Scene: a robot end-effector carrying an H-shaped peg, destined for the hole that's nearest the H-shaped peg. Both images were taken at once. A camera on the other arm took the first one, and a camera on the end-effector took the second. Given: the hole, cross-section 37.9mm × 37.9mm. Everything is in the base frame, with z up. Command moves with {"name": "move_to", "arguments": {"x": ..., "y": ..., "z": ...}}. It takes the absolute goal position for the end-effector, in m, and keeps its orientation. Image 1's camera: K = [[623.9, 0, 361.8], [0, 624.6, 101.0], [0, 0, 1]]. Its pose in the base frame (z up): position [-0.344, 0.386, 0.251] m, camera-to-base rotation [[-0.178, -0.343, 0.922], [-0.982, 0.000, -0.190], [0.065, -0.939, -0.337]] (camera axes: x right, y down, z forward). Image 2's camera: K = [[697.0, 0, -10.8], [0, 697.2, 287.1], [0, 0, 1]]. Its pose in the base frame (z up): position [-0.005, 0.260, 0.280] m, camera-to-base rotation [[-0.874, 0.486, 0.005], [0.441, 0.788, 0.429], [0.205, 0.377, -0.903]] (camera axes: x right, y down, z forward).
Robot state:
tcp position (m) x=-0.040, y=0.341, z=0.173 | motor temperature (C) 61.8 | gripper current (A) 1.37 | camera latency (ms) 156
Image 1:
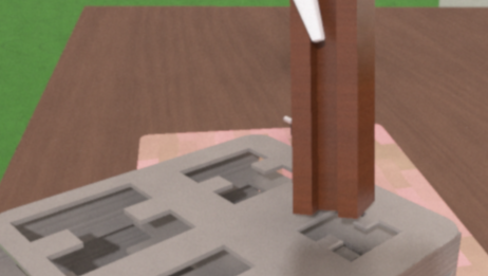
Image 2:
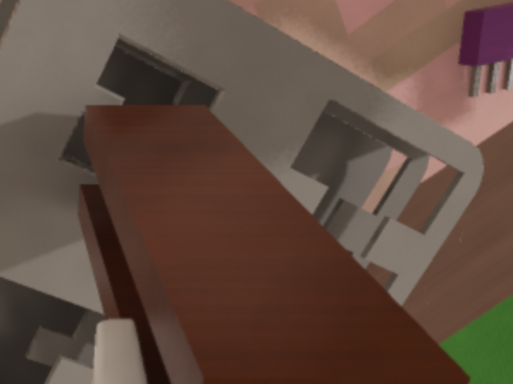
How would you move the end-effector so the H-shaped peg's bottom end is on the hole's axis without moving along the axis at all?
{"name": "move_to", "arguments": {"x": -0.048, "y": 0.335, "z": 0.173}}
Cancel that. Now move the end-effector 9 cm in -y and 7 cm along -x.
{"name": "move_to", "arguments": {"x": -0.110, "y": 0.251, "z": 0.173}}
